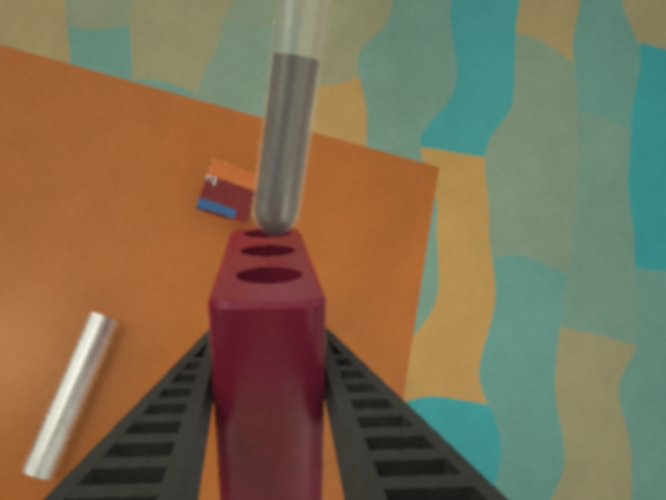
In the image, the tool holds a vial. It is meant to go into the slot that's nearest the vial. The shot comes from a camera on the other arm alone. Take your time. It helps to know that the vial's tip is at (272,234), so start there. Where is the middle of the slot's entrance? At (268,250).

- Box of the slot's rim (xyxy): [240, 245, 295, 256]
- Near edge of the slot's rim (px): (268,256)
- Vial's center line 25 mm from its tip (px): (283,153)
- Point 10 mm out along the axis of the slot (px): (267,218)
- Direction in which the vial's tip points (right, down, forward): [-0.14, 0.93, 0.35]
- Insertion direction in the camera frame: [0.01, 0.94, 0.34]
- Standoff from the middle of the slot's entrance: 4.7 mm
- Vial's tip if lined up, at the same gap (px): (267,235)
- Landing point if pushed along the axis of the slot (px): (272,249)
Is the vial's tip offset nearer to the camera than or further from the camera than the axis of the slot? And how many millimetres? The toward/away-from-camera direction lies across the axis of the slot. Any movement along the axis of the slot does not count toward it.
Can't tell exactly from this view: somewhere between 3.0 mm nearer and 7.0 mm further. A closer look or another angle would help.
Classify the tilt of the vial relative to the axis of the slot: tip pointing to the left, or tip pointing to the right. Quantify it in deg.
8.6 degrees left
